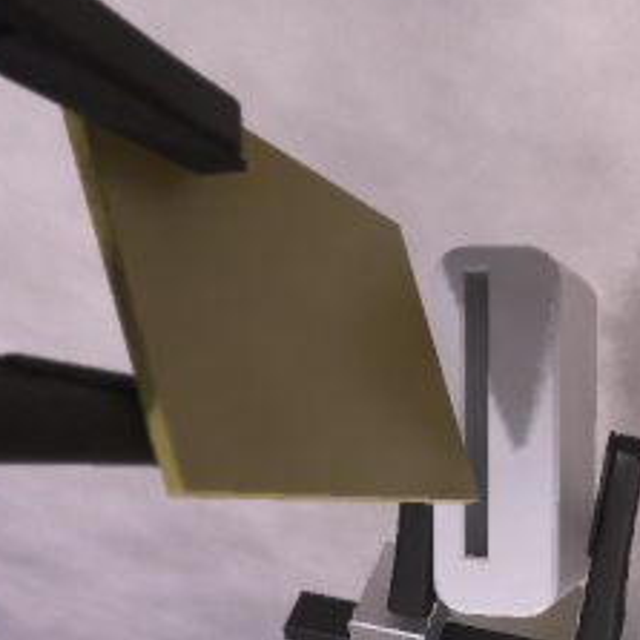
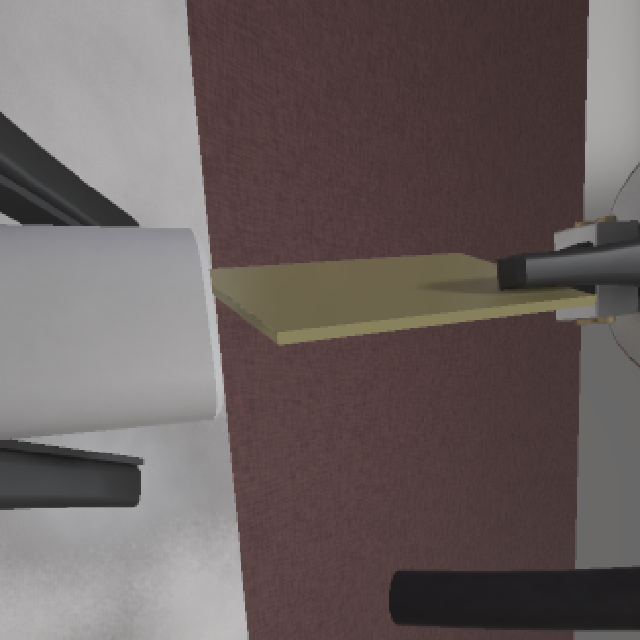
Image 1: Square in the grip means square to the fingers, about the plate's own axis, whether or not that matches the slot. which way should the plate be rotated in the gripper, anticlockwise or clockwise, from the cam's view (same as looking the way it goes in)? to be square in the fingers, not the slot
clockwise

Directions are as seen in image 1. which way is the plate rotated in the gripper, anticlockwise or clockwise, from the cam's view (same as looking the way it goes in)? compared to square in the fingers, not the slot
anticlockwise

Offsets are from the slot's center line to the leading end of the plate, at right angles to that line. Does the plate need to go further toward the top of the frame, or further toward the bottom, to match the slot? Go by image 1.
Further toward the bottom

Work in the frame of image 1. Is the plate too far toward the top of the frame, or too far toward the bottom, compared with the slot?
Too far toward the top

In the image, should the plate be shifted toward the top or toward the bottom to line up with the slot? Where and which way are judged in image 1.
Toward the bottom

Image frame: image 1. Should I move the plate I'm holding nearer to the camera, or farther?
I should move it nearer.

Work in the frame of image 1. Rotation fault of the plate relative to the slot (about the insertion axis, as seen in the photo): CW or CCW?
CCW

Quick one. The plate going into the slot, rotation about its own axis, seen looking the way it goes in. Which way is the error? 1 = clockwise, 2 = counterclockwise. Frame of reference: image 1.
2

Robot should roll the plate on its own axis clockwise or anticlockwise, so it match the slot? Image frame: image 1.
clockwise

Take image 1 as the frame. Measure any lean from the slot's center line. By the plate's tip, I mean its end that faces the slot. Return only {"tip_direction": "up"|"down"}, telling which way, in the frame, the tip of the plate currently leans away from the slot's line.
{"tip_direction": "down"}

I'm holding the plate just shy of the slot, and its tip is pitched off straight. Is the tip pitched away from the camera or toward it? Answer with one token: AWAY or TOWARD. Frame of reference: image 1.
TOWARD
